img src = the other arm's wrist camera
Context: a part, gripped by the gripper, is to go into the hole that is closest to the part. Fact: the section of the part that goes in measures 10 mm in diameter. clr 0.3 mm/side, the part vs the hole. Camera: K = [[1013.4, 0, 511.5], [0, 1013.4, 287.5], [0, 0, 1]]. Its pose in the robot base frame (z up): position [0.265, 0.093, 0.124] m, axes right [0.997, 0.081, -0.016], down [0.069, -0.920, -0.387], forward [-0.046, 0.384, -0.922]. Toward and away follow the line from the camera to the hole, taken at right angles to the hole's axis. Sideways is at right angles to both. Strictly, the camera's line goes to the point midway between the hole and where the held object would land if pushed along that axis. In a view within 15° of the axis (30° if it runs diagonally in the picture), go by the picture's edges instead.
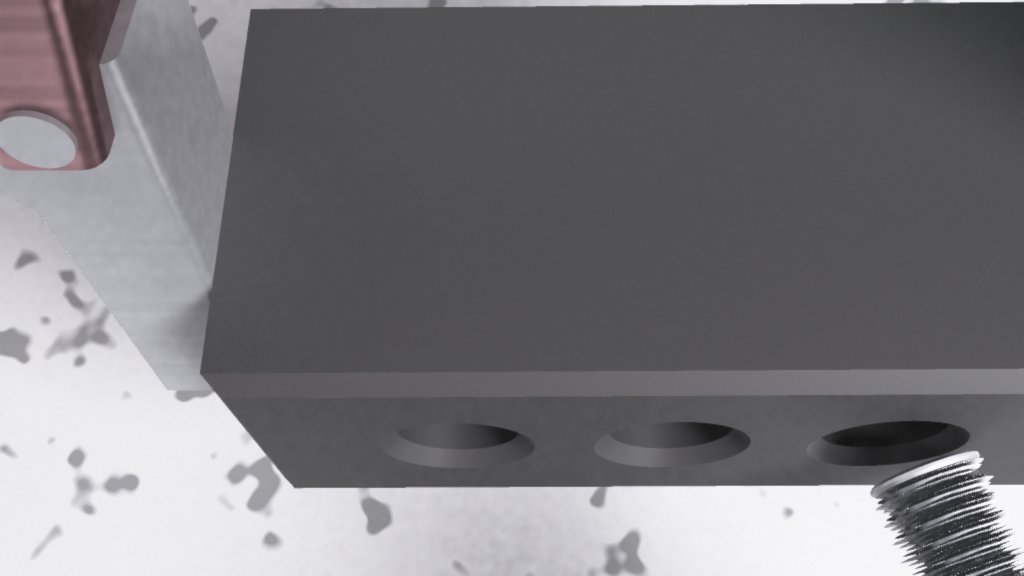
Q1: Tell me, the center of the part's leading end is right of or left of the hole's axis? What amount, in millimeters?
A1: right, 2.5 mm

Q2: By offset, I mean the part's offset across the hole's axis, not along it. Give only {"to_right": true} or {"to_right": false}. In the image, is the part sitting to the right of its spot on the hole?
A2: {"to_right": true}

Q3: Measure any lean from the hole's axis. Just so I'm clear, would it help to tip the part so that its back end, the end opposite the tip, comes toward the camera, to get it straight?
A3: Yes

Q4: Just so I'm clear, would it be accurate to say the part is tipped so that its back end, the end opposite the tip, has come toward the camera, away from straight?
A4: No

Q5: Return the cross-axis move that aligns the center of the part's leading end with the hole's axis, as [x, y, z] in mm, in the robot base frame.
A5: [-3.0, -0.2, 0.9]

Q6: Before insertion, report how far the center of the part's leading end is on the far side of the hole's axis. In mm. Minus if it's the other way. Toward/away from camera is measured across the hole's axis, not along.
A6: 1.9

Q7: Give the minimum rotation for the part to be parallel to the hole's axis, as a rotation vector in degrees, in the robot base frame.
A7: [-1, -1, -17]

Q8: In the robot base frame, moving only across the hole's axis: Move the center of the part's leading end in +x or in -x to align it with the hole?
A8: -x

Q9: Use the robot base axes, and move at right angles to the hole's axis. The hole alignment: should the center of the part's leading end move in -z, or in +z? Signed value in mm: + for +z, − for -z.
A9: 0.9

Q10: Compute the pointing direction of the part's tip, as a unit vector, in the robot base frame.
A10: [-0.37, 0.93, -0.03]

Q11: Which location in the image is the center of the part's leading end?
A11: (921, 470)

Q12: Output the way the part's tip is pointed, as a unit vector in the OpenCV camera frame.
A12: [-0.30, -0.86, 0.40]

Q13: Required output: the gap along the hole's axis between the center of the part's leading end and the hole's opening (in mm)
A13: 2.0 mm

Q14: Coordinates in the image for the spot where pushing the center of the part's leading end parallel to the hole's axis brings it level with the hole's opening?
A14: (917, 447)

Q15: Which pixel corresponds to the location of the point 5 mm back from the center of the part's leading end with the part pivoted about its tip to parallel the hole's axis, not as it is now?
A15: (932, 528)
